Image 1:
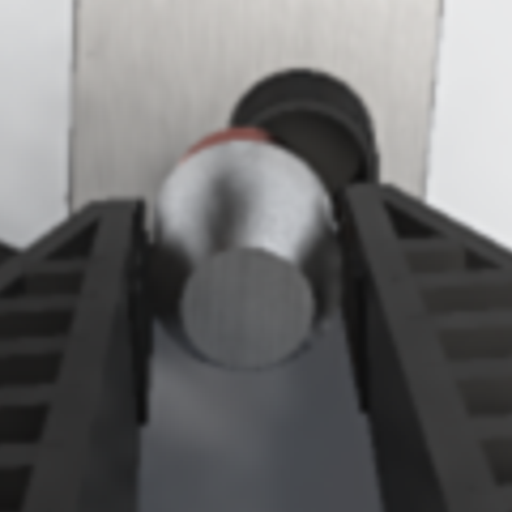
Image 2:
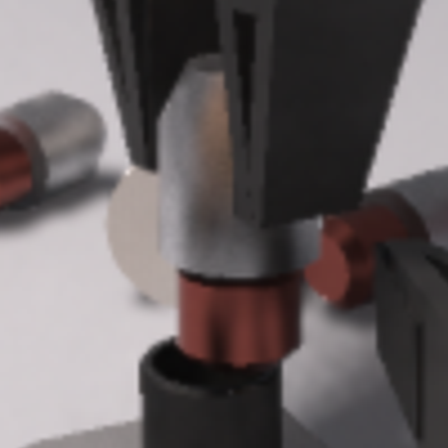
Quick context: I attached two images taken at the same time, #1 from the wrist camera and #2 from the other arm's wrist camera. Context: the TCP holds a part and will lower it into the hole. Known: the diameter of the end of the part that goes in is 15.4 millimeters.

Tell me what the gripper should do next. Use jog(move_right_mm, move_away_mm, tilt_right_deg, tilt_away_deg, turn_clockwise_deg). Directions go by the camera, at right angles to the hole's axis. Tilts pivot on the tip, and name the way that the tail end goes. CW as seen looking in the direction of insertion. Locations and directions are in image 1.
jog(7.0, -0.6, -3, -2, 0)
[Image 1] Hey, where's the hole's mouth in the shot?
[301, 174]
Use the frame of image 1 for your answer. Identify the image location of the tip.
[240, 186]
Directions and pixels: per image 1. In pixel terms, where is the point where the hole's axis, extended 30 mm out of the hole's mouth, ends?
[303, 257]
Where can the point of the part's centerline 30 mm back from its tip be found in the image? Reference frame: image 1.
[245, 282]
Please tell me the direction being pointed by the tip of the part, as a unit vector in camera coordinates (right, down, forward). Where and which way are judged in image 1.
[-0.01, -0.33, 0.94]
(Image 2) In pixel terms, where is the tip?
[239, 356]
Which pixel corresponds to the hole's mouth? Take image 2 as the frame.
[210, 360]
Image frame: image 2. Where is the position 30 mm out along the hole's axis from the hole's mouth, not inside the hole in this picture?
[207, 137]
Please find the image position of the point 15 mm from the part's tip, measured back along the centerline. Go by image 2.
[240, 242]
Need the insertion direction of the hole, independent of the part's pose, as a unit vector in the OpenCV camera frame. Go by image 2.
[0.03, 0.92, 0.39]
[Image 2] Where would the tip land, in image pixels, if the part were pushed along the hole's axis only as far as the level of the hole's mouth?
[239, 381]
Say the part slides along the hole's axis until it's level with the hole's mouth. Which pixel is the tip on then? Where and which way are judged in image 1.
[240, 177]
